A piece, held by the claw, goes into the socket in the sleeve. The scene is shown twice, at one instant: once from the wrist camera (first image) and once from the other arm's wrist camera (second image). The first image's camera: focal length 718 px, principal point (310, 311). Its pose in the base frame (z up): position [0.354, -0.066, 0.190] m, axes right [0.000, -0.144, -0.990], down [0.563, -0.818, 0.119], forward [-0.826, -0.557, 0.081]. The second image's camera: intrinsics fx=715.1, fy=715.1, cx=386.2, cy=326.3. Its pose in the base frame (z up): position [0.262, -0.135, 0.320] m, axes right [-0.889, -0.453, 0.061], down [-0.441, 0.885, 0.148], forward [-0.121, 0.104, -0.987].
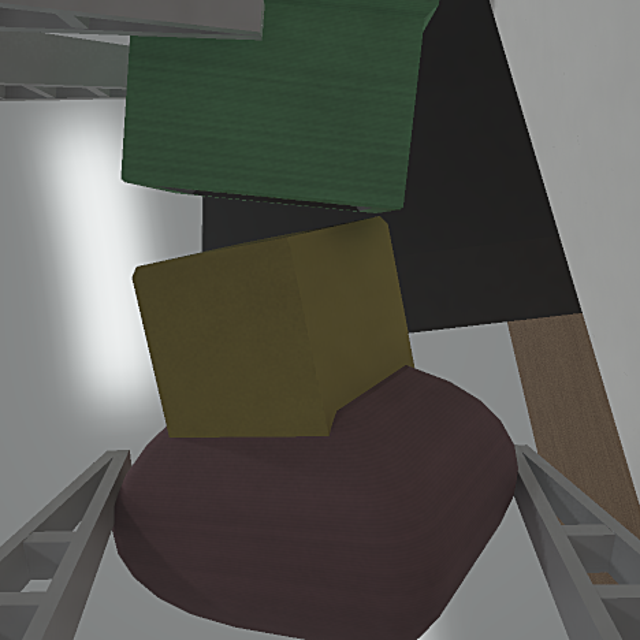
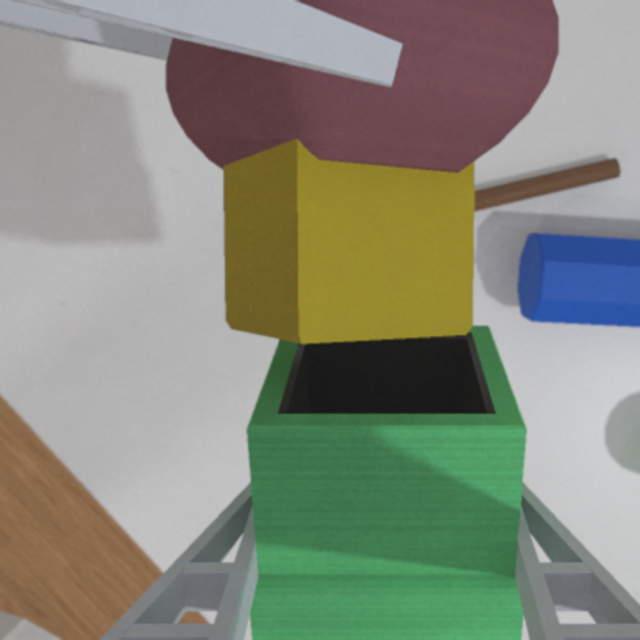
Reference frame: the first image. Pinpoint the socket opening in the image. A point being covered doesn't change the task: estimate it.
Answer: (270, 200)
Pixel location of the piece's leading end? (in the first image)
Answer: (262, 240)
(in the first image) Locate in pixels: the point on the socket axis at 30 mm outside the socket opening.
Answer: (254, 376)
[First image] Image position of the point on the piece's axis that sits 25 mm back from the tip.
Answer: (294, 392)
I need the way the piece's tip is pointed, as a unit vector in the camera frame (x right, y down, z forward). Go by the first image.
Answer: [-0.20, -0.97, -0.12]
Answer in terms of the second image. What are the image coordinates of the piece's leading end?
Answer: (344, 331)
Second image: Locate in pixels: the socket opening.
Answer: (386, 367)
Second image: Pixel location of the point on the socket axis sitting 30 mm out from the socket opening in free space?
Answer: (386, 186)
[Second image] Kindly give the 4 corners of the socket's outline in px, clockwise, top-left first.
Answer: (306, 334), (467, 334), (488, 410), (284, 410)
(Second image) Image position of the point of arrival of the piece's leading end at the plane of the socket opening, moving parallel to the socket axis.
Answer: (344, 368)
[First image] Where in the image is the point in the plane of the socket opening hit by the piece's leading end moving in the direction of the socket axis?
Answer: (266, 198)
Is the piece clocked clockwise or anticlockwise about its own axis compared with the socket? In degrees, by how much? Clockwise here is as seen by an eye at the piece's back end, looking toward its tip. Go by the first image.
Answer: 32° anticlockwise
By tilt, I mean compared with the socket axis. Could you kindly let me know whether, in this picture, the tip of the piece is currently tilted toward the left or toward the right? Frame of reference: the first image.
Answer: The tip is tilted toward the left.
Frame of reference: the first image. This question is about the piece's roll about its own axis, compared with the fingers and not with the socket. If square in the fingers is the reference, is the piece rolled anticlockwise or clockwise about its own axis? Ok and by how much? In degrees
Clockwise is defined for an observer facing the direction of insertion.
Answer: 32° anticlockwise
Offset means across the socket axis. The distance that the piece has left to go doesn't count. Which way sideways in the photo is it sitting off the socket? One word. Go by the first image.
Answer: left
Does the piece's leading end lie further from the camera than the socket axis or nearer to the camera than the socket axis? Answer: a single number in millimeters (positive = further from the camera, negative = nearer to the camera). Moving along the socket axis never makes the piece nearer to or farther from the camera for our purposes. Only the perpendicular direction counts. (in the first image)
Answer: -6.9
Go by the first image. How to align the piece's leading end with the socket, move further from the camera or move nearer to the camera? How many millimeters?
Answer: 6.9 mm further
